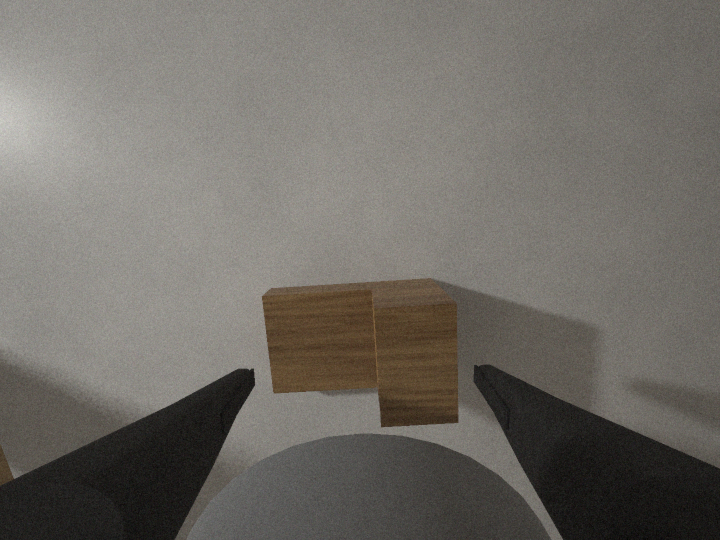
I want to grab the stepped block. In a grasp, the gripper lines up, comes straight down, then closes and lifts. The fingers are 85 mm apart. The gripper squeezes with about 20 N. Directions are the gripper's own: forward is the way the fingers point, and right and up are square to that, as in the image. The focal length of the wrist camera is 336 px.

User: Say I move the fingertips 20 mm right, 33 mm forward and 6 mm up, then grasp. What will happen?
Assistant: It's held firmly, and lifts cleanly.

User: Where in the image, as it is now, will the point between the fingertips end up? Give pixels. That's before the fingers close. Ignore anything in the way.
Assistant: (405, 329)

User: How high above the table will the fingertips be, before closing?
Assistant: 22 mm

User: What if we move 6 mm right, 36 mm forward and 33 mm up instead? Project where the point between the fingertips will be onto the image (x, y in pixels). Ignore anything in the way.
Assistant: (375, 273)

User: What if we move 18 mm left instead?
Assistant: (317, 375)
